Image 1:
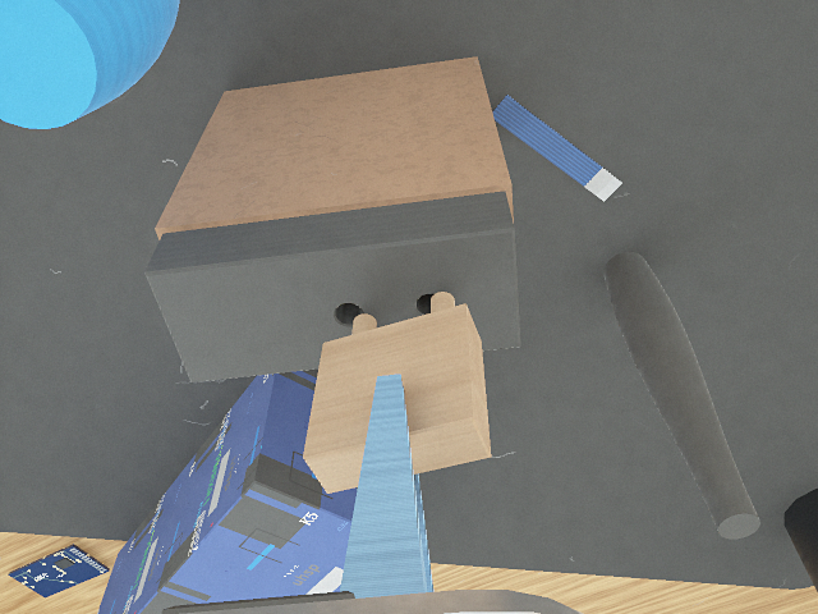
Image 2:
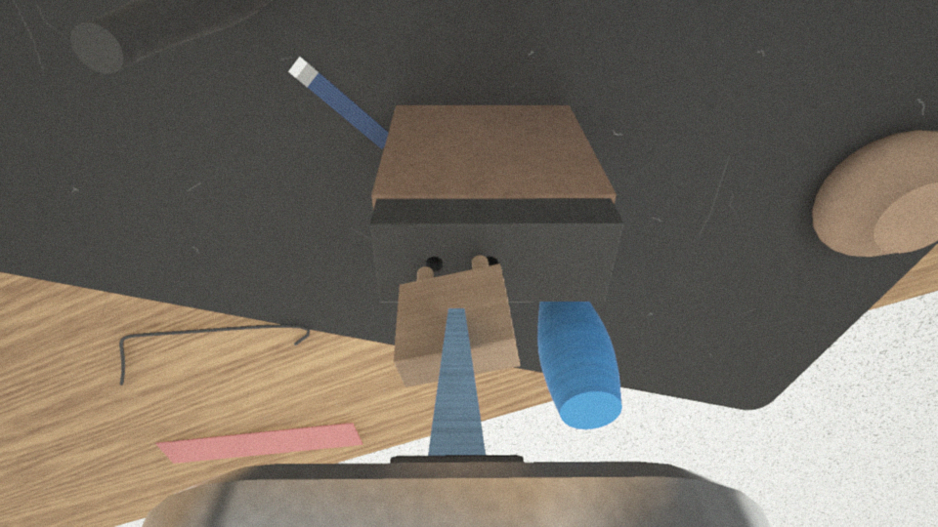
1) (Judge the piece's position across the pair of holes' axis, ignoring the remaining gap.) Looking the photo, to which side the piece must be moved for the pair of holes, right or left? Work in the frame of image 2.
Right
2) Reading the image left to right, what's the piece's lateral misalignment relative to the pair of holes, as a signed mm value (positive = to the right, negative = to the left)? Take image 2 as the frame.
-3 mm
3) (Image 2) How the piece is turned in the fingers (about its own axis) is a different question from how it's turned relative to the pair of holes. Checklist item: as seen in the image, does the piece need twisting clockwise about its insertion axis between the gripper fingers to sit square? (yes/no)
Yes
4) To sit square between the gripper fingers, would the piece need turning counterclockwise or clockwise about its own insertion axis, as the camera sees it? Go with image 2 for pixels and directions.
Clockwise
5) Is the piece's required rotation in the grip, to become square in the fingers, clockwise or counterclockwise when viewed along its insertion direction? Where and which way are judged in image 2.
Clockwise
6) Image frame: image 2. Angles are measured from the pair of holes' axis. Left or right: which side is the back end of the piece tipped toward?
Right
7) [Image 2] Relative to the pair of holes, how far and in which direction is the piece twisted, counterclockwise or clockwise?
It's twisted 13° counterclockwise.
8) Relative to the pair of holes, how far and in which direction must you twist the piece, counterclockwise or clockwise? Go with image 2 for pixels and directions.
Twist it 13° clockwise.
